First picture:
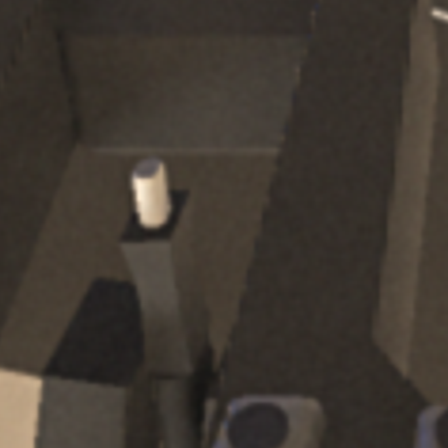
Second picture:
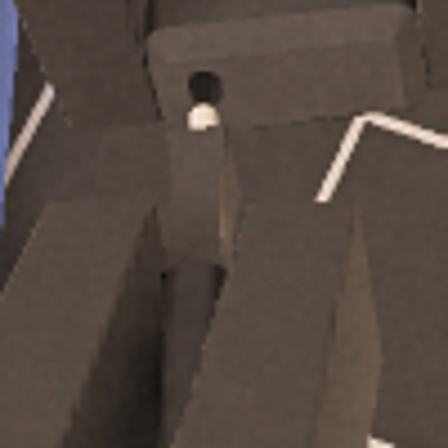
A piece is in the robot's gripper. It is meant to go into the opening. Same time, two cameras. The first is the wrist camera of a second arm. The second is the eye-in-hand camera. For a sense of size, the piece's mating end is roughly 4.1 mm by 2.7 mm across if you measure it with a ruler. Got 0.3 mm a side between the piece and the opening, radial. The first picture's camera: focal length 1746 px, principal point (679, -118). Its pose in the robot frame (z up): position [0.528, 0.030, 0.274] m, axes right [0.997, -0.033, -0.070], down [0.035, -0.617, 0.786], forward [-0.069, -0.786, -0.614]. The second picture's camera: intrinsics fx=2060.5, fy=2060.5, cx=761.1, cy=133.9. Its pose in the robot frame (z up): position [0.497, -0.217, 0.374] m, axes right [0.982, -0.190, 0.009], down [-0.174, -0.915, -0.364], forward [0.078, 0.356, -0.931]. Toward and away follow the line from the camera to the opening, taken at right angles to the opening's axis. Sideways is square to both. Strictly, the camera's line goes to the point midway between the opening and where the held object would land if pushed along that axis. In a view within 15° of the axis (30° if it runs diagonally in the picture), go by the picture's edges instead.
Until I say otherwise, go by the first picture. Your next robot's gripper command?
It's lined up and straight, so slide it straight in.

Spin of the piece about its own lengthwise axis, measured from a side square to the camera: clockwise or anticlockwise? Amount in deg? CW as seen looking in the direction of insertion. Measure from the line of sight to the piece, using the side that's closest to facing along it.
Can't tell exactly from this view: probably between 13° anticlockwise and 55° anticlockwise. A closer look or another angle would help.

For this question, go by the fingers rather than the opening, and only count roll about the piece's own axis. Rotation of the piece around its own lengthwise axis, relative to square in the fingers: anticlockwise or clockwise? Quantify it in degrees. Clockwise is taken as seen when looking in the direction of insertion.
Unclear from this view: probably between 22° clockwise and 12° anticlockwise. I'd look again from closer, or from another side.
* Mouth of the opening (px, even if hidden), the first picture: (141, 133)
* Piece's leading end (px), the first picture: (147, 168)
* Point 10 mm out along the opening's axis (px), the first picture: (154, 209)
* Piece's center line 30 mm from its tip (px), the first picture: (184, 382)
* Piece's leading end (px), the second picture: (205, 120)
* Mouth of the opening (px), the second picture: (205, 88)
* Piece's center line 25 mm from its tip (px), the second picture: (201, 308)
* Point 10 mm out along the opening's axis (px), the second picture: (204, 157)
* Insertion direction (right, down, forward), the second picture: [-0.18, -0.68, 0.72]
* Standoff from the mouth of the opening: 5 mm
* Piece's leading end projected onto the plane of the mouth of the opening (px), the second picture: (206, 89)
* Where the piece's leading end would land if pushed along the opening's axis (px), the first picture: (141, 132)

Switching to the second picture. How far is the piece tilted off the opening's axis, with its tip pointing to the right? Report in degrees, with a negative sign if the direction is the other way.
0
